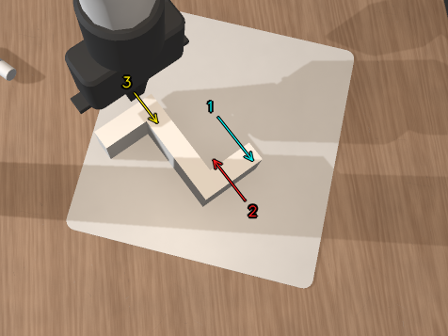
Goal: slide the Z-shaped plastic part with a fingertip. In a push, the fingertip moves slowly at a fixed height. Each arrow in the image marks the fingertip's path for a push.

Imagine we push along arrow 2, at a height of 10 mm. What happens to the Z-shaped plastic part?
It slides, and turns counterclockwise by about 5° (seen from above).

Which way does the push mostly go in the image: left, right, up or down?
up
